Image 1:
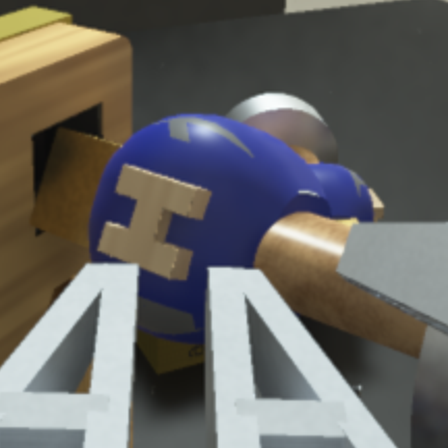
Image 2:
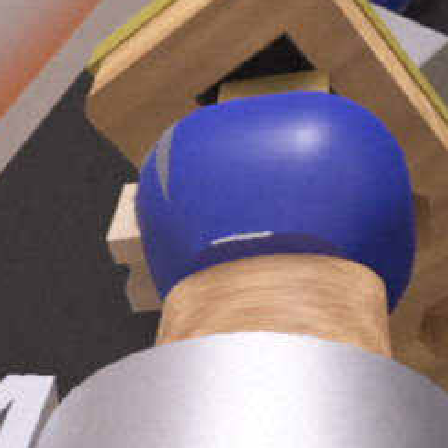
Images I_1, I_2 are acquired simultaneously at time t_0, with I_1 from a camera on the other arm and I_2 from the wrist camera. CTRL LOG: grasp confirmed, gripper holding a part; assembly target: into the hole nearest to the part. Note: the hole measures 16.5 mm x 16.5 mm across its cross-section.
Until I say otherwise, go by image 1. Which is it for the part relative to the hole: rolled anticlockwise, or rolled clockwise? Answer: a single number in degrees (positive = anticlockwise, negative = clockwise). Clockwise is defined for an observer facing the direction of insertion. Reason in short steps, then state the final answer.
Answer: Across its tip, its midline runs from (59, 225) to (86, 136)
Matched to the hole, that would run from (73, 222) to (71, 138)
So it's rolled about 28° clockwise
=> -28
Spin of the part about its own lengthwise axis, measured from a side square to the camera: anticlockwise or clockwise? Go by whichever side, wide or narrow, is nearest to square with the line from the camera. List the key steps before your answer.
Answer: Across its tip, its midline runs from (59, 225) to (86, 136)
Square to the camera, that would run from (56, 225) to (88, 137)
So it's rolled about 5° anticlockwise
=> anticlockwise
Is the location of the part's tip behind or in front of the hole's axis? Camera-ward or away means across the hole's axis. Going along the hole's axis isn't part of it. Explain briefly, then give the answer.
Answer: Image 1: tip at (72, 181), hole at (70, 167)
Image 2: tip at (283, 119), hole at (274, 107)
Let g be the gap along the axis, d the offset away from image 1's camera, and s the offset downward in image 1
s ≈ 2.0 mm
In image 1 it looks 1.1 mm out along the axis: 0.81 g + 0.59 d = 1.1
In image 2 it looks 1.3 mm across the axis (right is positive): 0.99 d + 0.11 s = 1.3
Solving: g = 0.6 mm, d = 1.1 mm
=> behind
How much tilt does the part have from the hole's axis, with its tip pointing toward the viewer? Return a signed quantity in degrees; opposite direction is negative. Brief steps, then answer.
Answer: Tip at (72, 181)
30 mm back along its center line: (226, 234)
If it were straight, that would be at (231, 232)
The difference has a component of 3.6 px toward the viewer
At about 2.95 px/mm, that's 3.6 / 2.95 = 1.2 mm
Its tail end leans asin(1.2 / 30) = 2° that way, so its tip points away from the viewer
=> -2
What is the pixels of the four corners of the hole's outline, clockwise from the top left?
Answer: (34, 136), (100, 105), (101, 194), (37, 232)
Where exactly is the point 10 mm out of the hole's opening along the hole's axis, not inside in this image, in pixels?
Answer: (119, 182)
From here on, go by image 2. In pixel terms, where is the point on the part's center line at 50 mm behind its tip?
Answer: (269, 354)
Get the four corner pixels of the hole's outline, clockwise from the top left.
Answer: (198, 99), (284, 36), (349, 115), (266, 171)
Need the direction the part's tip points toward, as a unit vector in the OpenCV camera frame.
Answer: [0.04, -0.59, 0.81]
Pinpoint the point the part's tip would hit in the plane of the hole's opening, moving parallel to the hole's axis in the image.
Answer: (283, 118)
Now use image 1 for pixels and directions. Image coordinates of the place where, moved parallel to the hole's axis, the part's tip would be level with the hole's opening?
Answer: (69, 180)
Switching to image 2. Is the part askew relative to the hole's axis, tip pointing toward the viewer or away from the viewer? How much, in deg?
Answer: toward, 1°
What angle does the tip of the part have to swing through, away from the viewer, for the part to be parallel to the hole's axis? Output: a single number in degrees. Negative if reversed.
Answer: 1
